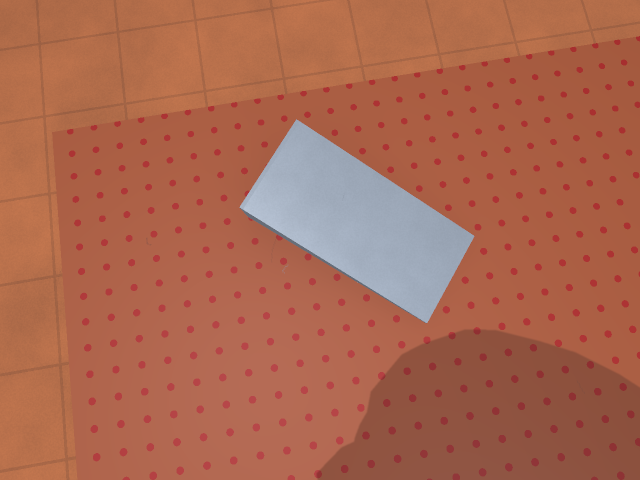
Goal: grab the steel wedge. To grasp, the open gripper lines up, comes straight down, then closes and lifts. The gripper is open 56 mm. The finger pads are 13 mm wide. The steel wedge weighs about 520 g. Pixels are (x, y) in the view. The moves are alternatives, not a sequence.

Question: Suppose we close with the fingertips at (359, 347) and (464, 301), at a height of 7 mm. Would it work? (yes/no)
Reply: no

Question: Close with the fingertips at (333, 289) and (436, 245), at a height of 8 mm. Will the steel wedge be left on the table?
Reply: Yes

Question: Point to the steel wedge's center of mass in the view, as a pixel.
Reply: (338, 210)
